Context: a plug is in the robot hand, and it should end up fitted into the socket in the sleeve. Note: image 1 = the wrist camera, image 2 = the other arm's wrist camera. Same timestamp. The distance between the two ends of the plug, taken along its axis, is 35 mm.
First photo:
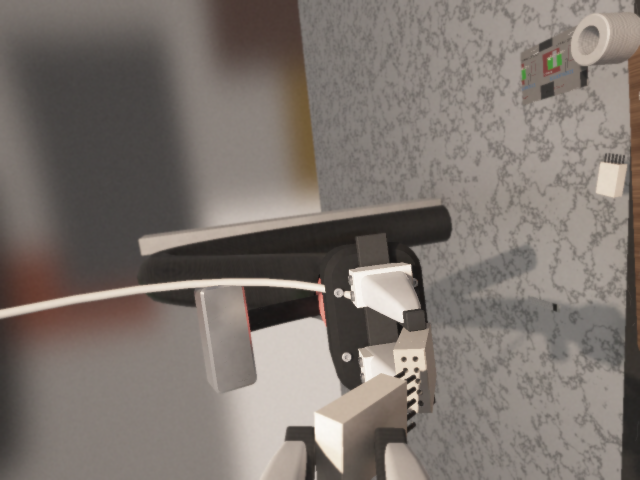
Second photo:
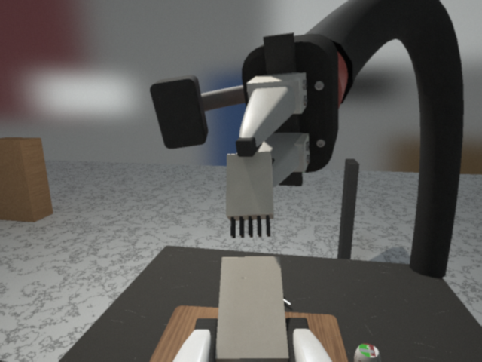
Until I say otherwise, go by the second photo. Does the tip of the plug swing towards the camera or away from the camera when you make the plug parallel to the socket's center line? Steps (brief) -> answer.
Tip at (250, 236)
30 mm back along its center line: (249, 166)
If it were straight, that would be at (250, 183)
The difference has a component of 21.0 px towards the camera
At about 1.69 px/mm, that's 21.0 / 1.69 = 12.4 mm
Its tail end leans asin(12.4 / 30) = 24° that way, so its tip points away from the camera
Answer: towards
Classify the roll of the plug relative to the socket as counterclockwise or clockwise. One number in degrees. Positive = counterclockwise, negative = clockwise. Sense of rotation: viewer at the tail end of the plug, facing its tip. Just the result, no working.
-8
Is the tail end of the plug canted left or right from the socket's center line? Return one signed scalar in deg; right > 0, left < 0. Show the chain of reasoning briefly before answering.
Tip at (250, 236)
30 mm back along its center line: (249, 166)
If it were straight, that would be at (250, 183)
The difference has a component of 0.1 px left
At about 2.25 px/mm, that's 0.1 / 2.25 = 0.0 mm
Its tail end leans asin(0.0 / 30) = 0° that way
Answer: 0
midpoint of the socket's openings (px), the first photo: (412, 381)
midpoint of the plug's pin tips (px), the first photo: (408, 398)
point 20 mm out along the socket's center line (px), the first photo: (405, 409)
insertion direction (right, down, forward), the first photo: [0.29, -0.07, 0.95]
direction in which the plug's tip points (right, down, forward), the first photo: [0.66, -0.11, 0.75]
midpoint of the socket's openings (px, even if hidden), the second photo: (250, 264)
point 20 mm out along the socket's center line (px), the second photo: (250, 221)
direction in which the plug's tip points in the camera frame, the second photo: [0.01, 0.93, -0.37]
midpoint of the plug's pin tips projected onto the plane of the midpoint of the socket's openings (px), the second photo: (251, 264)
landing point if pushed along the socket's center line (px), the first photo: (412, 381)
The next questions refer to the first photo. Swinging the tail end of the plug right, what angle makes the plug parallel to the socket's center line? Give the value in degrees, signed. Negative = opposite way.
23
